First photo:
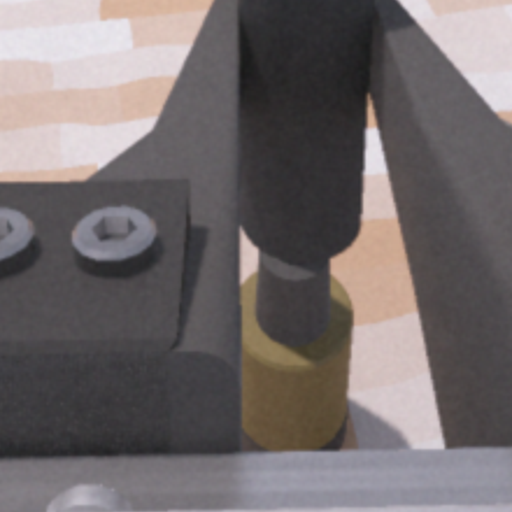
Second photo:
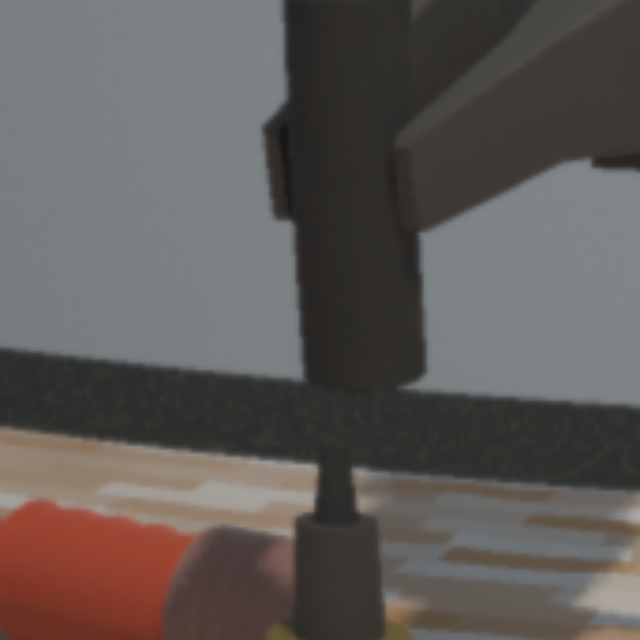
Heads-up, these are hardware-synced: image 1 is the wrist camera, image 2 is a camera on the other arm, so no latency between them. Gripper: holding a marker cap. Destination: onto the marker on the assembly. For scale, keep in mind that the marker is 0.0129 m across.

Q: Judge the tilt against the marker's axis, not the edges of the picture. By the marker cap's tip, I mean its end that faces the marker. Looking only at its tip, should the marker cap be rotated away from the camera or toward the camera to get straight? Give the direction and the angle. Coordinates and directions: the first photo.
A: Away from the camera, 8°
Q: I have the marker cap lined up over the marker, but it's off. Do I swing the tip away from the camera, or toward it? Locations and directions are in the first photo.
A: Away from the camera.
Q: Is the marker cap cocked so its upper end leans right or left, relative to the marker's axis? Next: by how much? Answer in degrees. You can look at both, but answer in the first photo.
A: 0°
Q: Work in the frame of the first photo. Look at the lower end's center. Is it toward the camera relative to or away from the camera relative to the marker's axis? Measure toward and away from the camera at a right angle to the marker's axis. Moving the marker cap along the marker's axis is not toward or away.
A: Toward
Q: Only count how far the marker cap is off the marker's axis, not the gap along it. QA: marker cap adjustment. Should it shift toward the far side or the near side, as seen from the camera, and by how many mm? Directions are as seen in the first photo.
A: Far side, 9.4 mm
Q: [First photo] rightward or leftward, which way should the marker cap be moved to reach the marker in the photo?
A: leftward
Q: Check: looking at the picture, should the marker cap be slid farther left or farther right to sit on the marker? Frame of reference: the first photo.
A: Farther left
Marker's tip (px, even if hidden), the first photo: [295, 203]
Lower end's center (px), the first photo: [300, 218]
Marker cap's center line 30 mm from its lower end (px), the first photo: [305, 41]
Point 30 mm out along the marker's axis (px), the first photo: [300, 59]
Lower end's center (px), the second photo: [365, 374]
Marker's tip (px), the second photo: [335, 443]
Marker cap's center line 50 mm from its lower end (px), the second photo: [347, 16]
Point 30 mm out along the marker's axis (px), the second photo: [335, 223]
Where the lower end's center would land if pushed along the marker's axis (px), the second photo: [365, 432]
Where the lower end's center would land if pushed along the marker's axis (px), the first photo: [299, 255]
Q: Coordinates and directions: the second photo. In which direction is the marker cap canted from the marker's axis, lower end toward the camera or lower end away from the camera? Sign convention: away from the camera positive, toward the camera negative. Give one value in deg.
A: 7
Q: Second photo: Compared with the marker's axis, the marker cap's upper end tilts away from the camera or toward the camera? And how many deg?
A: Toward, 7°
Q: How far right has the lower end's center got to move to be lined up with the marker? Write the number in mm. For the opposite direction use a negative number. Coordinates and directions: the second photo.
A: -4.3
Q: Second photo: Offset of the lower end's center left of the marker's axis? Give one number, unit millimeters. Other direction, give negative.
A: -4.3
